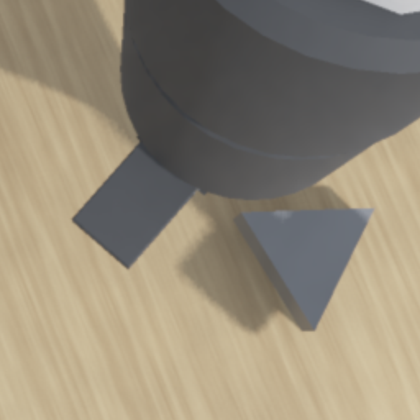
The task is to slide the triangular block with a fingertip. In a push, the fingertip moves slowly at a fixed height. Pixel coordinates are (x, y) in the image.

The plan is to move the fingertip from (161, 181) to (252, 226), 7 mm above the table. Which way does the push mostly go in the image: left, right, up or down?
right

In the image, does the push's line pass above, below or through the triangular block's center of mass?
Through it

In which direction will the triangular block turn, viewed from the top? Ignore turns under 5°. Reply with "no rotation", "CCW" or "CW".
no rotation
